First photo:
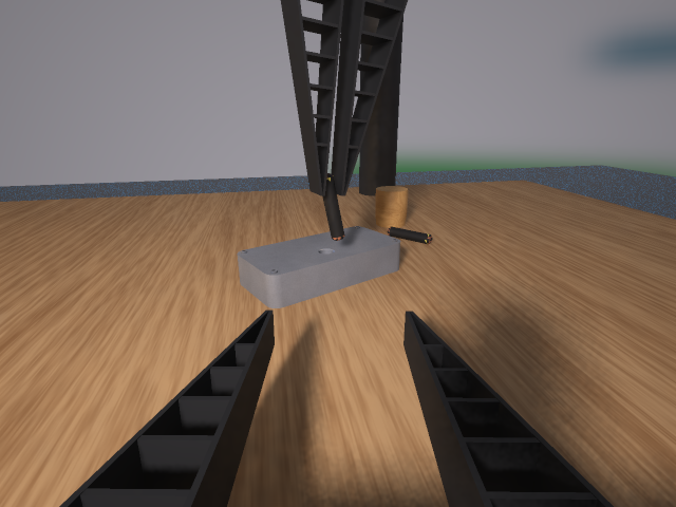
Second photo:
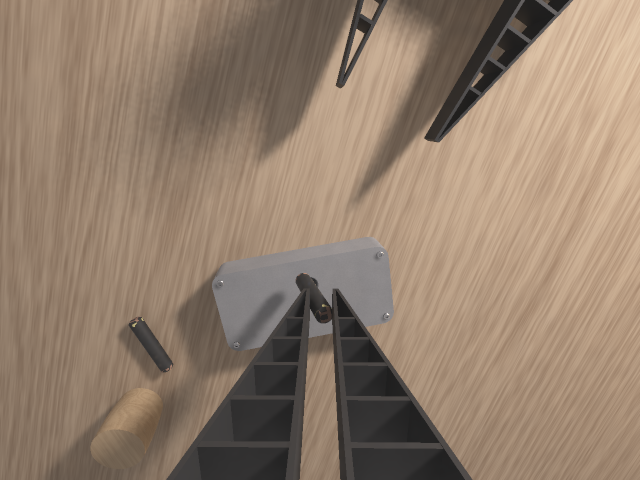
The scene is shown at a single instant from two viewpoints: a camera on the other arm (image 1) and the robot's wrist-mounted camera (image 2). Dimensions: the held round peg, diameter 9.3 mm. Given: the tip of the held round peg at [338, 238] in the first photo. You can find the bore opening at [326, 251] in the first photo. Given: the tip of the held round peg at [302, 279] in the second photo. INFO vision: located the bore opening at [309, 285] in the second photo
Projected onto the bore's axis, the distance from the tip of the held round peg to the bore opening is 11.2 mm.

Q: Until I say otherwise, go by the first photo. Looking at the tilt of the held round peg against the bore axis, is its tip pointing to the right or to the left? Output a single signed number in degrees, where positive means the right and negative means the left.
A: 11
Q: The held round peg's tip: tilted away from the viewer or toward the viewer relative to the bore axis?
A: Away
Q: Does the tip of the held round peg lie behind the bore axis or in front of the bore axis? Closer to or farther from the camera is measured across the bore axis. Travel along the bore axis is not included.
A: In front
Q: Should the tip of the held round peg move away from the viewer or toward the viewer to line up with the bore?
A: Away
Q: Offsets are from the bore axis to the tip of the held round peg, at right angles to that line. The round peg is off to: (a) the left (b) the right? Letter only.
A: b
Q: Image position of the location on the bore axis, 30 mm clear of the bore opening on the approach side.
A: [325, 209]
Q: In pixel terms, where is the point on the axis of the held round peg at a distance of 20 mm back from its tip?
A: [332, 210]
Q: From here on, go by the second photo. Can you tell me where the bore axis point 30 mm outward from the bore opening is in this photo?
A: [313, 308]
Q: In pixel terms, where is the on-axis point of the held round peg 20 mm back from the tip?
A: [311, 293]
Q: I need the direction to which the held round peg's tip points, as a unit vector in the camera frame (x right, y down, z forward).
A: [-0.30, -0.29, 0.91]
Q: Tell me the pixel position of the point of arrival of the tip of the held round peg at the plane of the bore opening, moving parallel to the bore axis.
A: [301, 272]
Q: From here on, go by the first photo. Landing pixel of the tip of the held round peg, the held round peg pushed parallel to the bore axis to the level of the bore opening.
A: [338, 254]
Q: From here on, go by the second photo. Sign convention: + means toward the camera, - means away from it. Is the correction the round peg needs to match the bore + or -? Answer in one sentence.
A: The correction is -.
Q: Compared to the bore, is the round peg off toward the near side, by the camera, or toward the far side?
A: Toward the near side, 9.8 mm.
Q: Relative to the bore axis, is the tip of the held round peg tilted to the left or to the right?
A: Left
